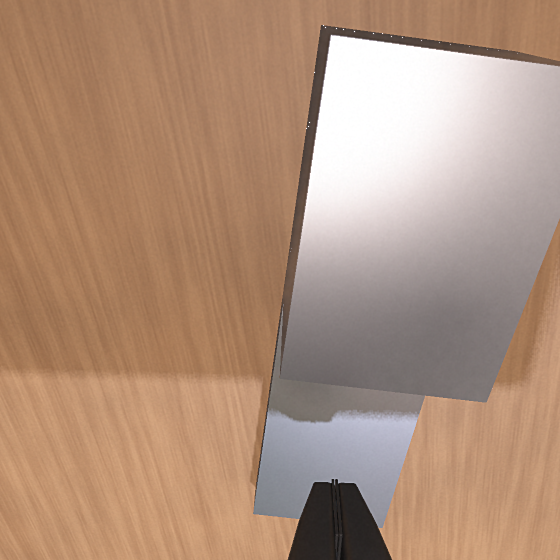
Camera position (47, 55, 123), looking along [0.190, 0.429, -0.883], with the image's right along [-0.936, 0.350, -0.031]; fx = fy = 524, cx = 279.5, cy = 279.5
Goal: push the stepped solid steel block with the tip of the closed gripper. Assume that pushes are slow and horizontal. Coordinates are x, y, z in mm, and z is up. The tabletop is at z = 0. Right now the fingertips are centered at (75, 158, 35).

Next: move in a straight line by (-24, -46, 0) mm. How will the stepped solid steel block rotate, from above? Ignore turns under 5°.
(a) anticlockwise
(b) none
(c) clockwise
b

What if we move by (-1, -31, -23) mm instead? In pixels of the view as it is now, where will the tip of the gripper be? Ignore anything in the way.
(295, 342)

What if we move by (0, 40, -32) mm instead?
(365, 497)

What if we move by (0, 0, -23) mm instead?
(327, 431)

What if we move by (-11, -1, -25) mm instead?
(363, 412)

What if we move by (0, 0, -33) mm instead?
(326, 406)
